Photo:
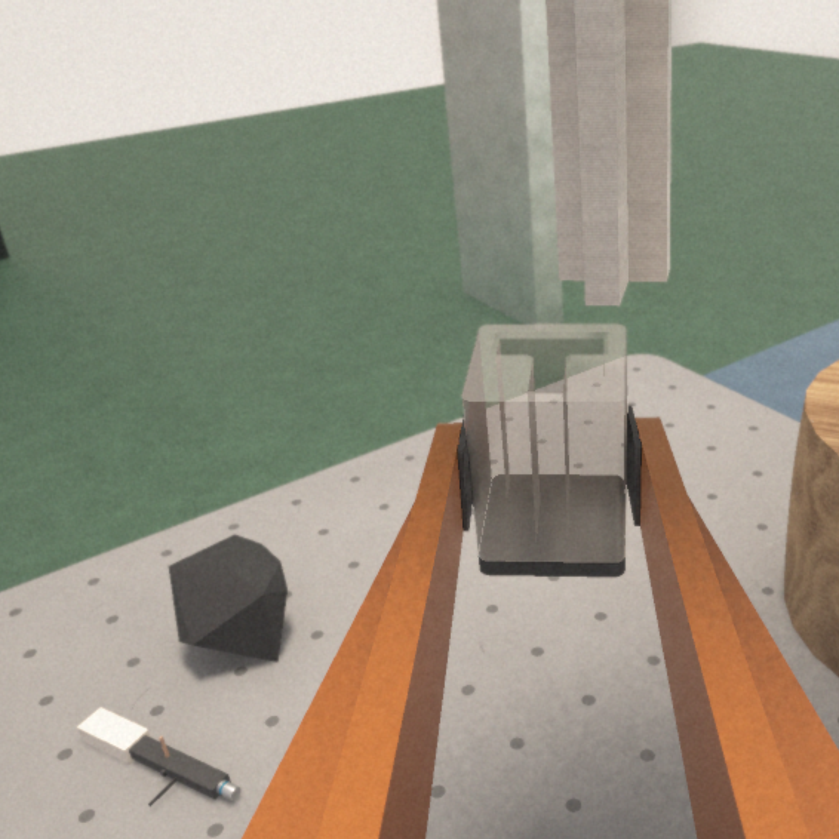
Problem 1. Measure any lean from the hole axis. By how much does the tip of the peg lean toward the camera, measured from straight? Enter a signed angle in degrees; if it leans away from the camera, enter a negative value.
6.0°
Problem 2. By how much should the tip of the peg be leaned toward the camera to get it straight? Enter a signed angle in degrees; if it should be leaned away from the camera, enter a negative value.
-6.0°
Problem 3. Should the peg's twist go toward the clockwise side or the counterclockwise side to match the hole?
counterclockwise
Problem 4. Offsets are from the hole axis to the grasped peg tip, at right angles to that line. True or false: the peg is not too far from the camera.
False
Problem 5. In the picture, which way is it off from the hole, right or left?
right
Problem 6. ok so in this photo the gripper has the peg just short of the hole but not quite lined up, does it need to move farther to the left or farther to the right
farther to the left
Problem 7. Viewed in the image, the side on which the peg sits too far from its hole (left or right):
Right
